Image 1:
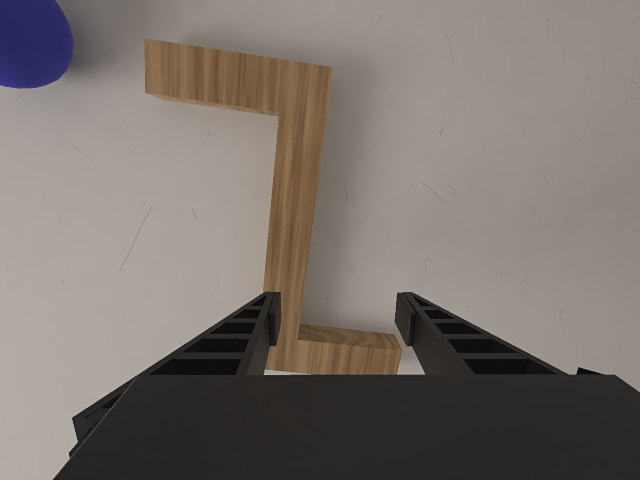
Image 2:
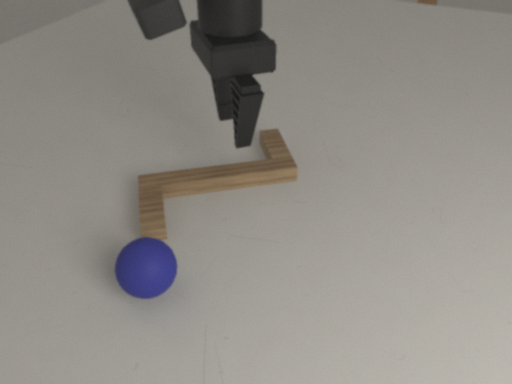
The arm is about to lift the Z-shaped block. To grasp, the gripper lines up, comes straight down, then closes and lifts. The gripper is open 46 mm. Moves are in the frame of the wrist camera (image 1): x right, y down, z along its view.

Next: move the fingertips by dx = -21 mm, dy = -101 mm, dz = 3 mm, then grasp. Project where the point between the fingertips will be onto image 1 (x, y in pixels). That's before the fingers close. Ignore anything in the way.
(287, 60)

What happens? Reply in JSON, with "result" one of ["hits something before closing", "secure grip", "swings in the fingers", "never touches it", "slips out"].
{"result": "hits something before closing"}

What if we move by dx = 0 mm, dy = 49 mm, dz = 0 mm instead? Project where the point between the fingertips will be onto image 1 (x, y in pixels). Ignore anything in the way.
(338, 428)
